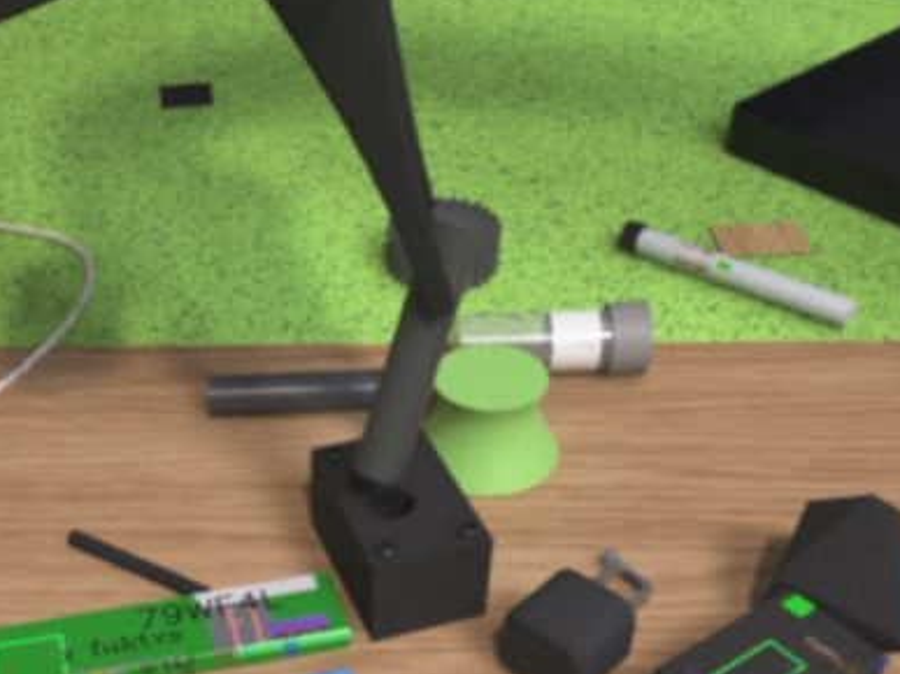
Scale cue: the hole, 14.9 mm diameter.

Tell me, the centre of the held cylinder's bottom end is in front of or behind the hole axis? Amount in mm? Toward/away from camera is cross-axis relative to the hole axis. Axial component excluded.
in front, 1.6 mm
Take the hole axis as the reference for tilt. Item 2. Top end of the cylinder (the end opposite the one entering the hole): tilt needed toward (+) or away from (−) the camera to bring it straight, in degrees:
13°
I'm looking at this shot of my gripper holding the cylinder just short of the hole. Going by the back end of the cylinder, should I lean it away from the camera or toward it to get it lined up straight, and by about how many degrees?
Toward the camera, 13°
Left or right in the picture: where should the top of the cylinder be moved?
Left
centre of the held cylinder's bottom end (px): (377, 470)
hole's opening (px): (389, 501)
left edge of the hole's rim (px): (364, 501)
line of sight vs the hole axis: 51°
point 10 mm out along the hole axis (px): (390, 474)
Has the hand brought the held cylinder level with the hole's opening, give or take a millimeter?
no
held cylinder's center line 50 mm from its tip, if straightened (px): (382, 317)
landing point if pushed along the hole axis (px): (376, 505)
